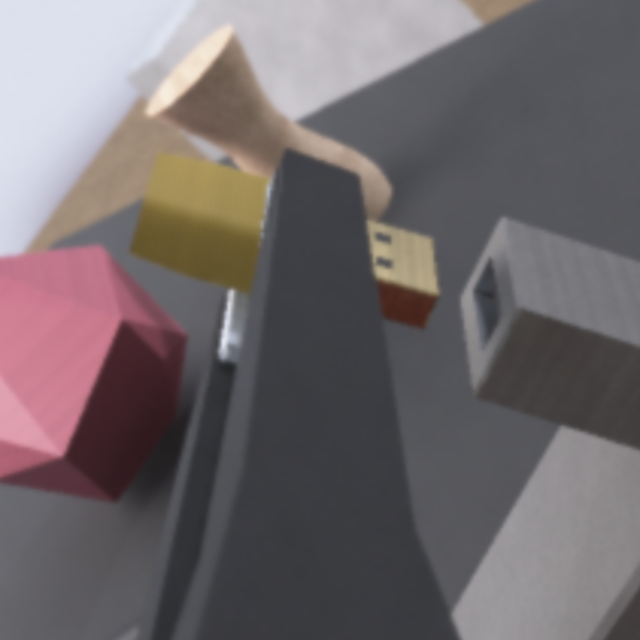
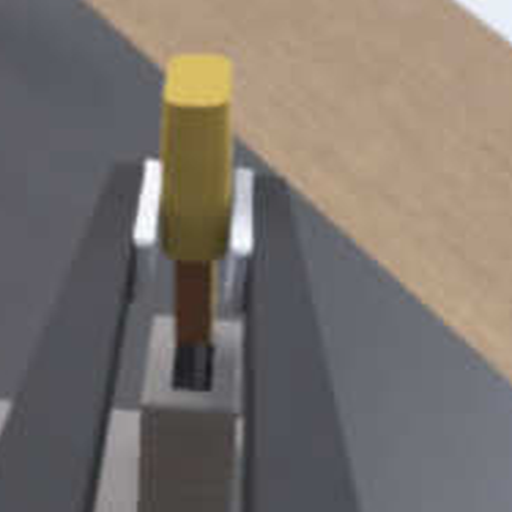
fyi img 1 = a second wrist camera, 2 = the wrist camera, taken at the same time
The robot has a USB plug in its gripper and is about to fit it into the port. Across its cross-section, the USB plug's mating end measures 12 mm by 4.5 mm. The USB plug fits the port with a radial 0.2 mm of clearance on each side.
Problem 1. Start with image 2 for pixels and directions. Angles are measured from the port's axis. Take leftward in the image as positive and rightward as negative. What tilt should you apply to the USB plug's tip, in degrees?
2°
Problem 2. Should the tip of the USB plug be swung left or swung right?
It should be swung left.
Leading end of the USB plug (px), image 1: [429, 283]
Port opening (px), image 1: [486, 302]
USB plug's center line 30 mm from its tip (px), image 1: [149, 203]
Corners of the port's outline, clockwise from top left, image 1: [491, 254], [502, 315], [482, 354], [472, 291]
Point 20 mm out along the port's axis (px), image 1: [304, 243]
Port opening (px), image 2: [193, 359]
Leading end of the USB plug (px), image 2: [196, 316]
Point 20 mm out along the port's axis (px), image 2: [201, 217]
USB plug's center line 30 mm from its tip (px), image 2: [198, 83]
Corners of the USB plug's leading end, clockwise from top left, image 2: [180, 288], [216, 289], [213, 346], [174, 344]
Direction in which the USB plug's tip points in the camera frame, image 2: [0.02, 0.87, 0.49]
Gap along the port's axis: 6.3 mm
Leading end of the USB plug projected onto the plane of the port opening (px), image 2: [193, 359]
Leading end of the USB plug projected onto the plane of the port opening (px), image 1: [486, 302]
